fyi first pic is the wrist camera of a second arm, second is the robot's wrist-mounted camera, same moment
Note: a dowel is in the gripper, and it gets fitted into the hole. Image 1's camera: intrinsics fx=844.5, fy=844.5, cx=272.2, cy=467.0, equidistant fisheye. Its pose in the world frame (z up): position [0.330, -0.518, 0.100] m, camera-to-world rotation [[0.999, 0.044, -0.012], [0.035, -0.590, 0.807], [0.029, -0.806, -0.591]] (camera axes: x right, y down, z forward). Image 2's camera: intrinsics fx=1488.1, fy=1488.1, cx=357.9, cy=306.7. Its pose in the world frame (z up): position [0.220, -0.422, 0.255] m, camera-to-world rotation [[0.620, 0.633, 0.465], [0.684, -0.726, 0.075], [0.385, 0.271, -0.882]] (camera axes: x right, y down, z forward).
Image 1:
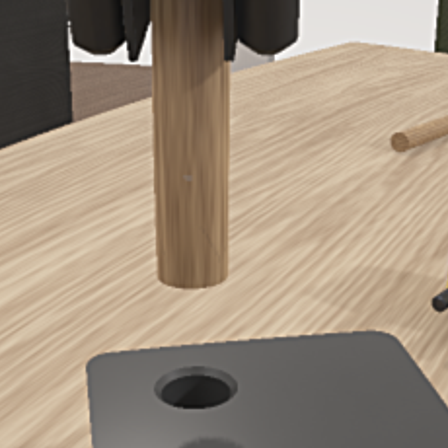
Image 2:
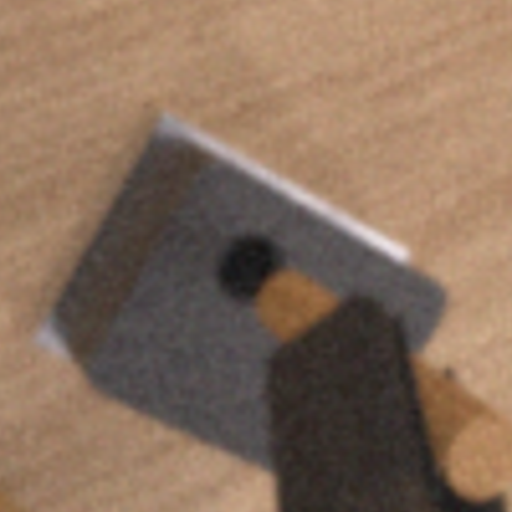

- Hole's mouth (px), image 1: [195, 387]
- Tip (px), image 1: [192, 274]
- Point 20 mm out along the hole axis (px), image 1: [193, 261]
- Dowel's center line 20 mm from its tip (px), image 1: [191, 132]
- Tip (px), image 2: [287, 303]
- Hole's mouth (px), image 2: [251, 270]
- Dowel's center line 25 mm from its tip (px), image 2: [351, 353]
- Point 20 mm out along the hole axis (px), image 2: [294, 303]
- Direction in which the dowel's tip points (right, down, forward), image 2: [-0.39, -0.27, 0.88]
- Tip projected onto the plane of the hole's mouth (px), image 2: [248, 272]
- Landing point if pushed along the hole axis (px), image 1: [195, 389]
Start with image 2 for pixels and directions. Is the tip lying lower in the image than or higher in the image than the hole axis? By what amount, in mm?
0 mm
